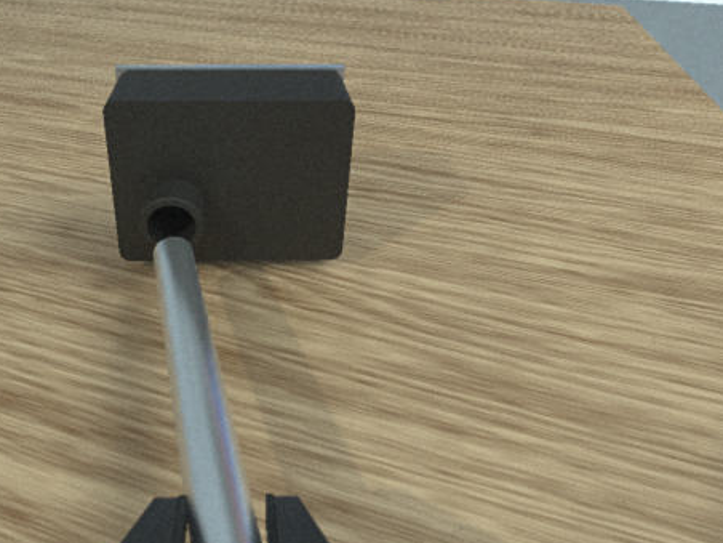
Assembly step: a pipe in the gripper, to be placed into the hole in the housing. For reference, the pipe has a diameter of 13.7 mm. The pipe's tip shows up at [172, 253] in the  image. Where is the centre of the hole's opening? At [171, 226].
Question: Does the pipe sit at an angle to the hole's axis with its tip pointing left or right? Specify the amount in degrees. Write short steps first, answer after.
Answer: Tip at [172, 253]
50 mm back along its center line: [191, 356]
If it were straight, that would be at [154, 365]
The difference has a component of 34.6 px right
At about 3.67 px/mm, that's 34.6 / 3.67 = 9.4 mm
Its back end leans asin(9.4 / 50) = 11° that way, so its tip points left
Answer: 11 degrees left
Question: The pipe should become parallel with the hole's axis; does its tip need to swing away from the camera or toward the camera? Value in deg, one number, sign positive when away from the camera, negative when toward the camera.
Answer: -5
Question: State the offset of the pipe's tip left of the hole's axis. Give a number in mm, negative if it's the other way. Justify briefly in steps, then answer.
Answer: Tip at [172, 253], hole at [171, 226]
Gap along the axis ≈ 7.7 mm
Pushed straight in, it lands at [175, 240]
Its miss has a component of 5.8 px right
Scale that way ≈ 2.81 px/mm
Offset = 5.8 / 2.81 = 2.1 mm
Answer: -2.1
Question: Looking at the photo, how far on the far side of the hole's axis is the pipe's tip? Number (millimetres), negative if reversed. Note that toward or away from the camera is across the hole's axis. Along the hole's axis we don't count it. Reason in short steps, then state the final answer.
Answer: Tip at [172, 253], hole at [171, 226]
Gap along the axis ≈ 7.7 mm
Pushed straight in, it lands at [175, 240]
Its miss has a component of 13.6 px away from the camera
Scale that way ≈ 2.3 px/mm
Offset = 13.6 / 2.3 = 5.9 mm
Answer: 5.9
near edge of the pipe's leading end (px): [175, 236]
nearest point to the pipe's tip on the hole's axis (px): [169, 239]
